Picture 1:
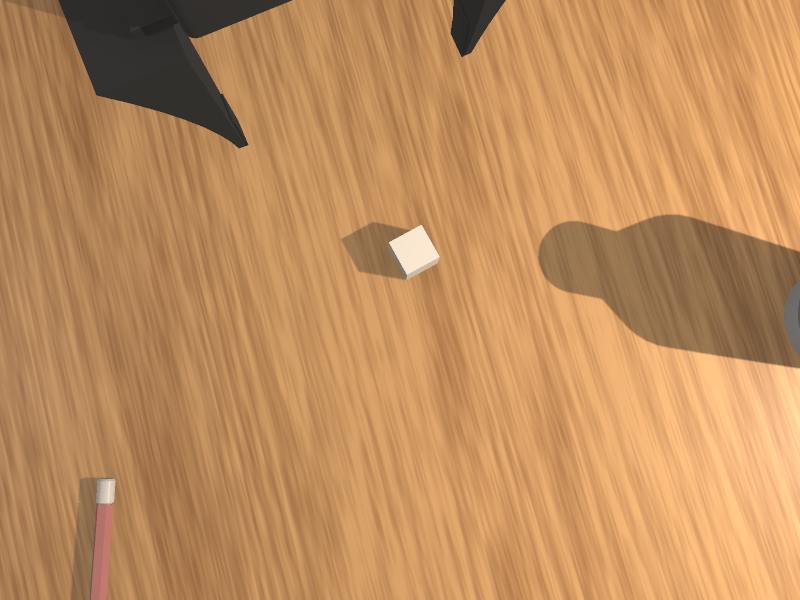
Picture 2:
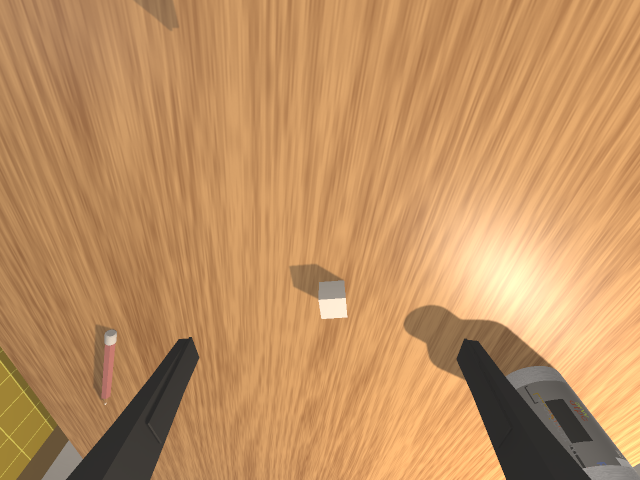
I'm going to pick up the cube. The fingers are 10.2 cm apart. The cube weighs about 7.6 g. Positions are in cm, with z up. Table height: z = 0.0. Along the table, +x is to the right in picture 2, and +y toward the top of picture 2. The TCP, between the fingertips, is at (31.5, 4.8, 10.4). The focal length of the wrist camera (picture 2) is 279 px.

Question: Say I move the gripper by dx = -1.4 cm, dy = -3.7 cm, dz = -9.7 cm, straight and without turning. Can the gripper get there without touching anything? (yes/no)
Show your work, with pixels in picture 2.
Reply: Path of the gripper's tip: (326, 348) to (307, 270)
Height above the table: 10.4 cm to 0.7 cm
Nothing is in the way.
Answer: yes

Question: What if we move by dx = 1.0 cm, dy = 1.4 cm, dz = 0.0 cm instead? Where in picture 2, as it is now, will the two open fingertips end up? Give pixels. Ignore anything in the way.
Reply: (214, 321) and (499, 322)

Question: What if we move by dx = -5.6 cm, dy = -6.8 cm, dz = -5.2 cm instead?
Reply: (168, 345) and (318, 346)

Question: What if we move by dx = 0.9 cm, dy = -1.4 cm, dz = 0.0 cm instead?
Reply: (224, 369) and (472, 371)

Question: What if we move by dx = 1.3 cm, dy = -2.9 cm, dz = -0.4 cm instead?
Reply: (243, 382) and (469, 385)
